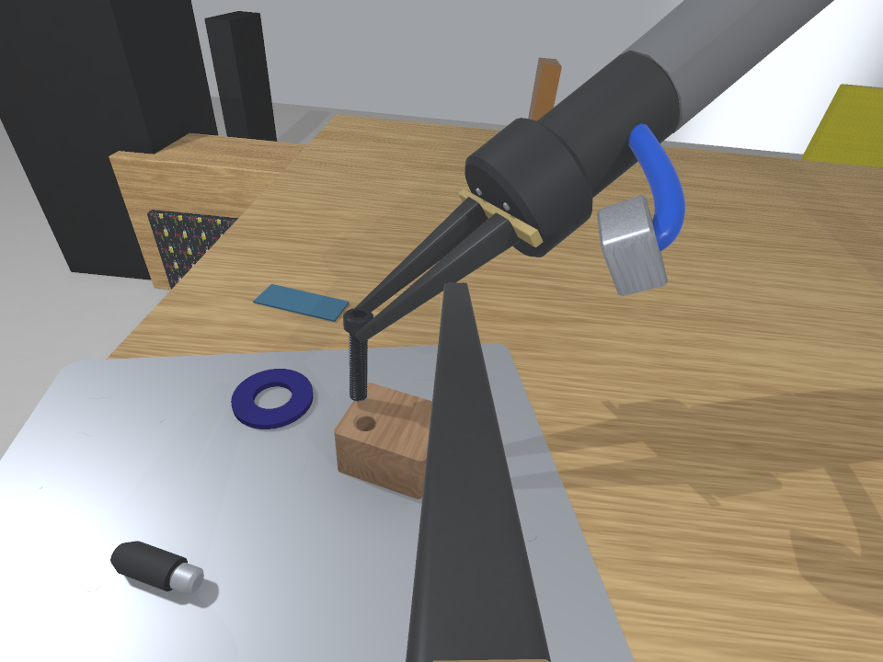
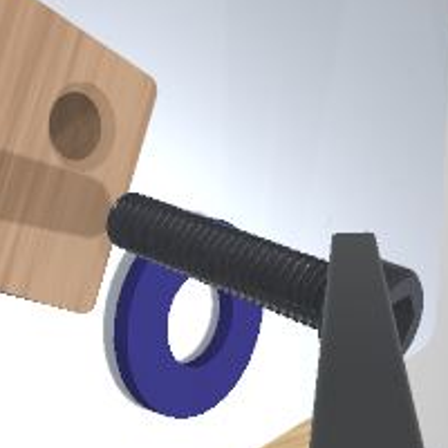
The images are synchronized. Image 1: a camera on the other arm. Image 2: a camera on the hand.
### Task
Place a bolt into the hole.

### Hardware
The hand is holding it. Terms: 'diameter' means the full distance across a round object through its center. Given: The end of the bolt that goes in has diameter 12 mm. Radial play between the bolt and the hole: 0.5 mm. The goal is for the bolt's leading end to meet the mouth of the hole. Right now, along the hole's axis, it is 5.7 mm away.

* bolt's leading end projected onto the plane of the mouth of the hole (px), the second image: (107, 216)
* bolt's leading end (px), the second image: (127, 220)

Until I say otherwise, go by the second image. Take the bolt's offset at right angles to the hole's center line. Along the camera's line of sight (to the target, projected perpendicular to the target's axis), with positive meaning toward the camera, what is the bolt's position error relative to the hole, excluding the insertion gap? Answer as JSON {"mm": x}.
{"mm": -9}

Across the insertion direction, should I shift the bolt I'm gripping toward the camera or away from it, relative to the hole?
I should shift it toward the camera.
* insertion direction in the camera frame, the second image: [-0.83, -0.20, 0.52]
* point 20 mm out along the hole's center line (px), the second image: (160, 135)
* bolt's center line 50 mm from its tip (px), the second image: (330, 298)
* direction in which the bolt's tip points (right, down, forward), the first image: [-0.09, 0.87, 0.49]
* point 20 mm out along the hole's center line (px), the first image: (365, 400)
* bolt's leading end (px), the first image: (358, 396)

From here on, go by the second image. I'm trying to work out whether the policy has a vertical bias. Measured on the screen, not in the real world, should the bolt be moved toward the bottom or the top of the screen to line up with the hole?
Top

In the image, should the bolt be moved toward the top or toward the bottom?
Top
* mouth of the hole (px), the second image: (83, 127)

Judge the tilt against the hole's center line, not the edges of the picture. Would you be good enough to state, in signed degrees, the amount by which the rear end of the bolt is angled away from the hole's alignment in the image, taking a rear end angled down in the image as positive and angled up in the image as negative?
+8.4°

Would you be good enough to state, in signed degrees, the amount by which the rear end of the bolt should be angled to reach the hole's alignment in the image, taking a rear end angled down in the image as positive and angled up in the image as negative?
-8.4°
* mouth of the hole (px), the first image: (366, 421)
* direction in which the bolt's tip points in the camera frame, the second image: [-0.80, -0.34, 0.49]
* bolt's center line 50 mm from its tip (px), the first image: (358, 333)
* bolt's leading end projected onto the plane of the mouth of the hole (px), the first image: (358, 402)
